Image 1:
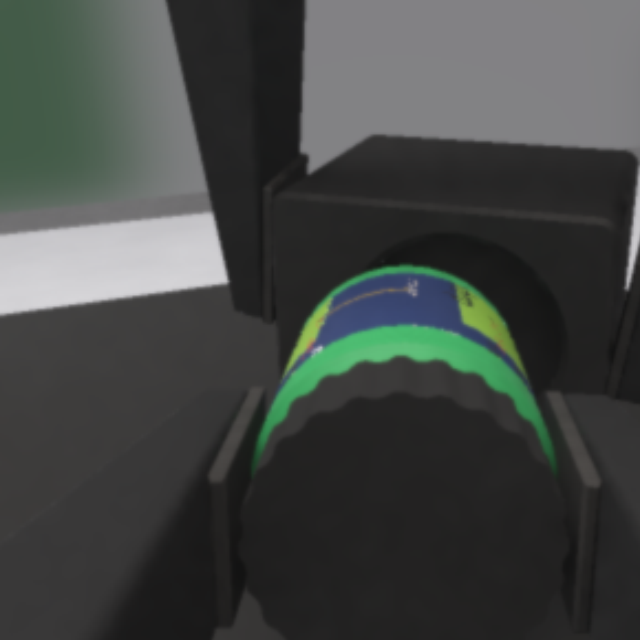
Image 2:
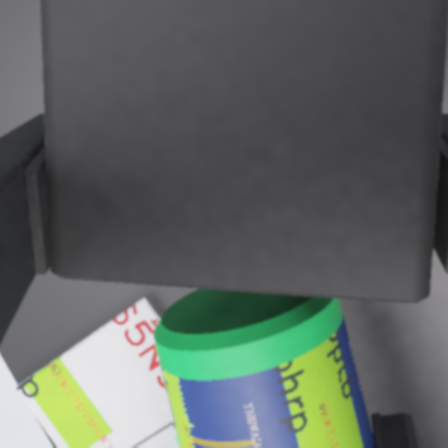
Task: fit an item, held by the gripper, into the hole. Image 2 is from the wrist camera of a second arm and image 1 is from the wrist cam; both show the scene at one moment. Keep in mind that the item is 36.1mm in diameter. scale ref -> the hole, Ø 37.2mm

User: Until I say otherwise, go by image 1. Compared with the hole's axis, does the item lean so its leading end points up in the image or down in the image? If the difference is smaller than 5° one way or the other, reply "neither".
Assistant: Down
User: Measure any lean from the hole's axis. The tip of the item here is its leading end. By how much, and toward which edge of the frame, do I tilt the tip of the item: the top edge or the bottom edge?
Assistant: 7° toward the top edge
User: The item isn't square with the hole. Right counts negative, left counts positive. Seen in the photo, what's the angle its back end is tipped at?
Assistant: -16°
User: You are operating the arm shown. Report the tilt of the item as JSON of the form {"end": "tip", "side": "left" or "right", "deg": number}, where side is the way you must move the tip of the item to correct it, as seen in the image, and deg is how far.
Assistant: {"end": "tip", "side": "right", "deg": 16}
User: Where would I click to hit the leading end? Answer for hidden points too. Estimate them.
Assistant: [405, 372]
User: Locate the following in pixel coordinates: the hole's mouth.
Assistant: [452, 343]
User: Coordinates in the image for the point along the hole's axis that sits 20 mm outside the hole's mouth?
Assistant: [422, 393]
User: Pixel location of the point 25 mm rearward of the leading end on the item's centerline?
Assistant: [404, 429]
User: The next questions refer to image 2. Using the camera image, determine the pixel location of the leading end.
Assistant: [242, 297]
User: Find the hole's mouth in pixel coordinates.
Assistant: [268, 234]
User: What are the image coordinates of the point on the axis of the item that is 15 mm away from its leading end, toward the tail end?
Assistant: [260, 373]
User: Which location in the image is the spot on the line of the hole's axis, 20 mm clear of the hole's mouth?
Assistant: [265, 332]
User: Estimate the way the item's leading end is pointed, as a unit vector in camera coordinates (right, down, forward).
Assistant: [-0.24, -0.97, 0.00]
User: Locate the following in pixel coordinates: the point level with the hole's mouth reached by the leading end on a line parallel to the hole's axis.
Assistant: [243, 232]
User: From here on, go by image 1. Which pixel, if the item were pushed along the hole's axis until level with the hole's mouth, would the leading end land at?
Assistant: [426, 341]
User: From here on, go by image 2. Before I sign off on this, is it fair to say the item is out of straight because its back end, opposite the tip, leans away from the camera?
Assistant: No
